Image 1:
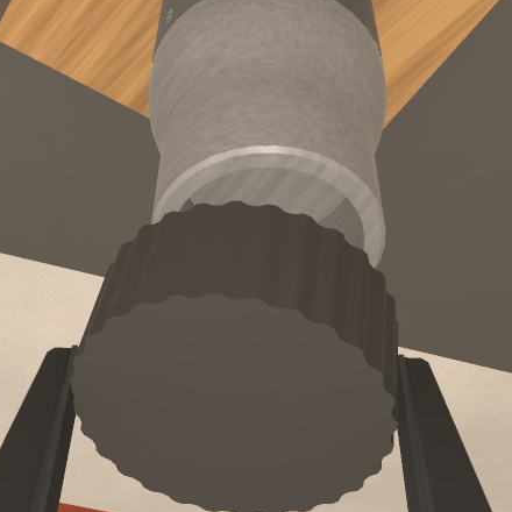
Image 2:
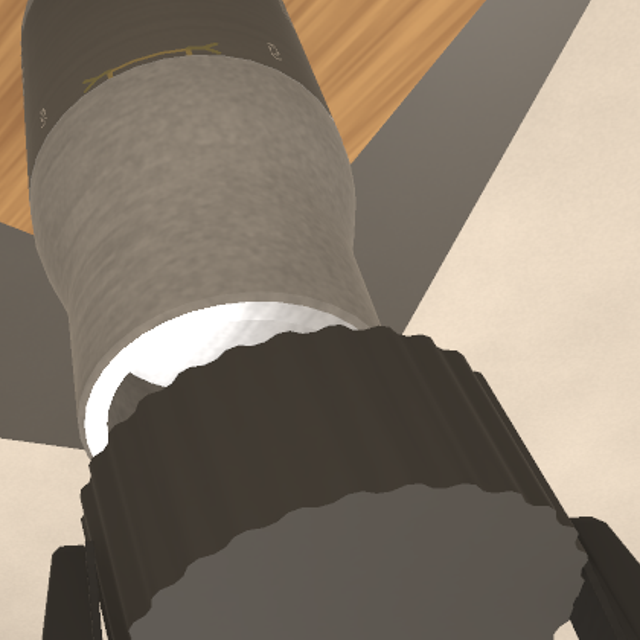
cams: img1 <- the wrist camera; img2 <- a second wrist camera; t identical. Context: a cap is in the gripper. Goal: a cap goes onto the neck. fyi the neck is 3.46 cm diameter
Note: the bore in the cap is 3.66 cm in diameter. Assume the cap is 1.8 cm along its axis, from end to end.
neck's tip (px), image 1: (267, 244)
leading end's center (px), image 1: (247, 320)
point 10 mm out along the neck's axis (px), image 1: (267, 292)
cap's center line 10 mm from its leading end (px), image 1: (238, 372)
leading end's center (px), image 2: (287, 477)
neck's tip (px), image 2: (238, 417)
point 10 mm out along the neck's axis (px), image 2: (255, 489)
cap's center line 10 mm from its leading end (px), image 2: (322, 563)
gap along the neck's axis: 0.0119 m
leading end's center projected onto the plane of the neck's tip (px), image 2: (265, 390)
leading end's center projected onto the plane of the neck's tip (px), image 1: (248, 262)

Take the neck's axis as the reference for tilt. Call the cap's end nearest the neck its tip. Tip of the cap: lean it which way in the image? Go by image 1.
Left

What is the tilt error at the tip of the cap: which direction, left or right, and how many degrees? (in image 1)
Right, 6.6°

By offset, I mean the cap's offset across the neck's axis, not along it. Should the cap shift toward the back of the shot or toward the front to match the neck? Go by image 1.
Toward the front

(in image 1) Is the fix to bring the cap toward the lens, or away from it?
Toward the lens, 3.7 mm.

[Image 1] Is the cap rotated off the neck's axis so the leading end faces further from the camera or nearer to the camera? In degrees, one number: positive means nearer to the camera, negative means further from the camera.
-2.7

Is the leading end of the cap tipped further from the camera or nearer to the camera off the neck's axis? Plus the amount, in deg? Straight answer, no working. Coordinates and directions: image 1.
further, 2.7 deg

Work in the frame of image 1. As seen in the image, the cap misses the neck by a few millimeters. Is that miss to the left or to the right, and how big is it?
To the left, 2.8 mm
